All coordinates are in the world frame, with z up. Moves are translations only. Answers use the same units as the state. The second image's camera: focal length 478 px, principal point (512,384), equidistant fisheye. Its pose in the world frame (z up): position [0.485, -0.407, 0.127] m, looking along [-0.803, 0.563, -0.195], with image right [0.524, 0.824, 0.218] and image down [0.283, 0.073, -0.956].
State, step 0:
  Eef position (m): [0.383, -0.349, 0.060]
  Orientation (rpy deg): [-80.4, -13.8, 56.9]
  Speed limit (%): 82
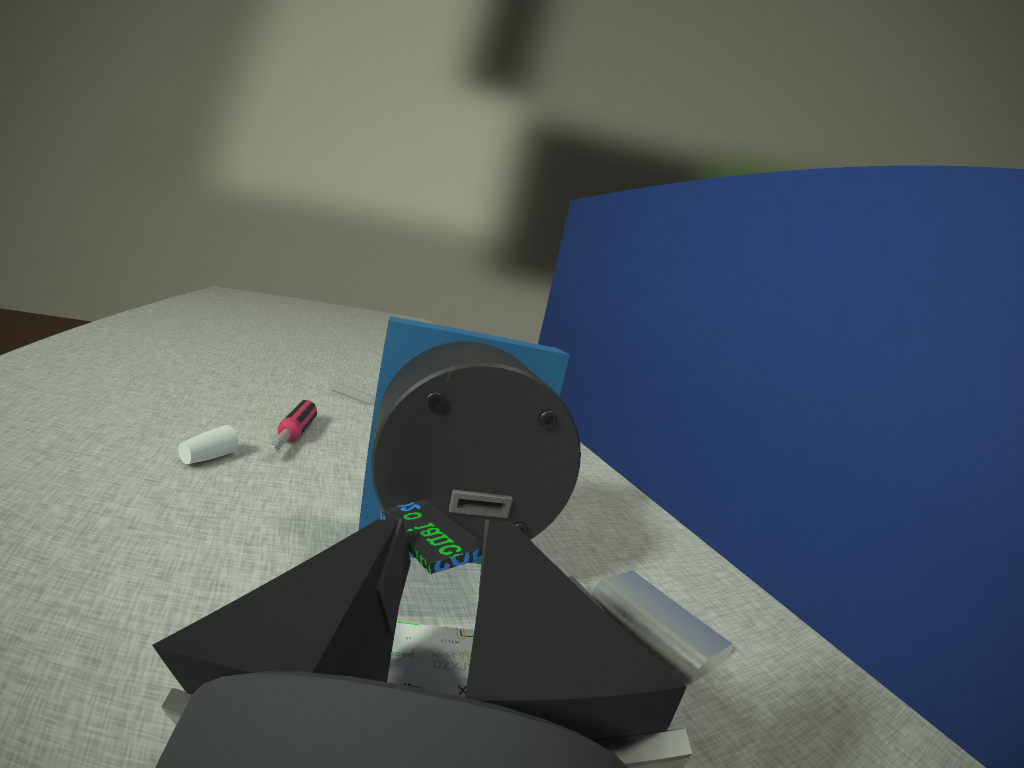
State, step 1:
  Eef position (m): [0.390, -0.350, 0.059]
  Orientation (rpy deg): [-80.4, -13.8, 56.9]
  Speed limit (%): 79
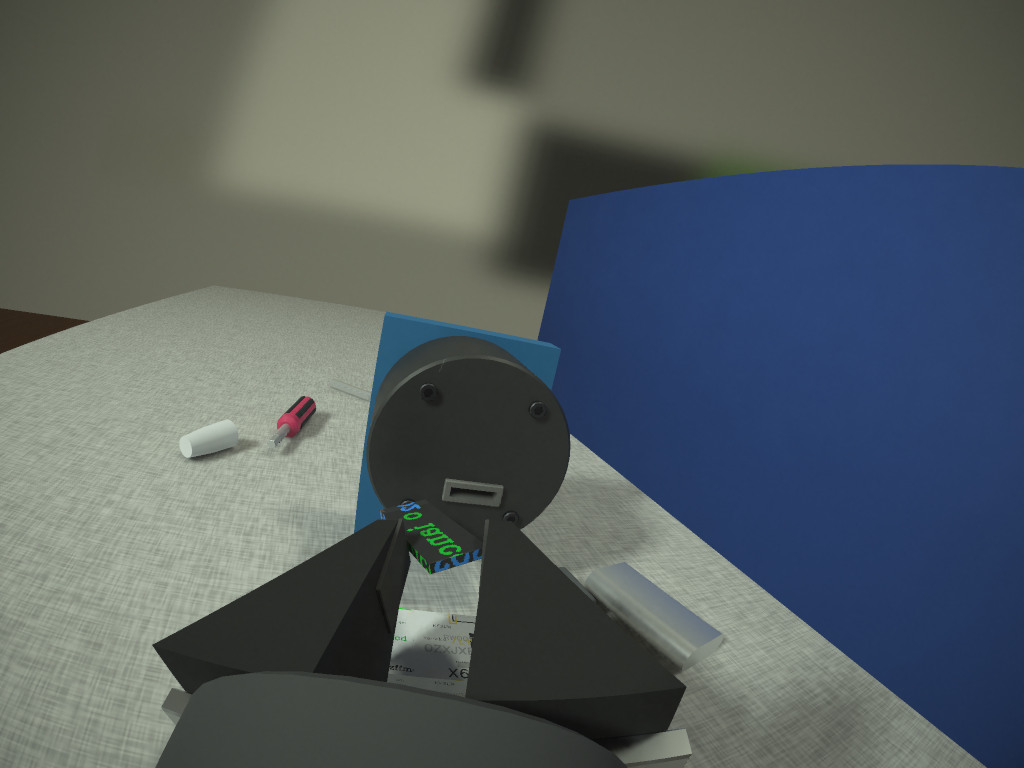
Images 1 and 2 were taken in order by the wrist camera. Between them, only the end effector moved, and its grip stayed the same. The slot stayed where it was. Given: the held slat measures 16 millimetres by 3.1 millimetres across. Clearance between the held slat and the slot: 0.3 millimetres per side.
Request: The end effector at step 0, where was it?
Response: [0.383, -0.349, 0.060]
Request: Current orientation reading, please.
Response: [-80.4, -13.8, 56.9]
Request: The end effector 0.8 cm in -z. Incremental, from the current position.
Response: [0.000, 0.000, -0.008]
